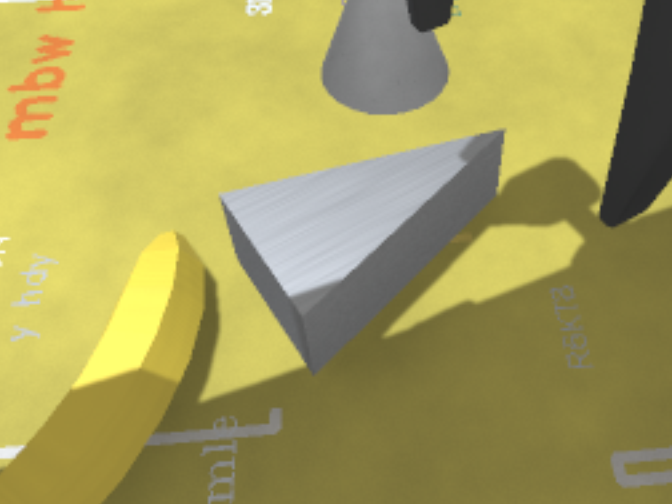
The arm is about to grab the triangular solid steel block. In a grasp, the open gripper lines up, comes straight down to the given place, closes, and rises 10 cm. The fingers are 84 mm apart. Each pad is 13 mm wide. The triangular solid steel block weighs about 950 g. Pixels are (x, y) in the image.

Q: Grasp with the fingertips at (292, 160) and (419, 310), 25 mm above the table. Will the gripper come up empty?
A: No.
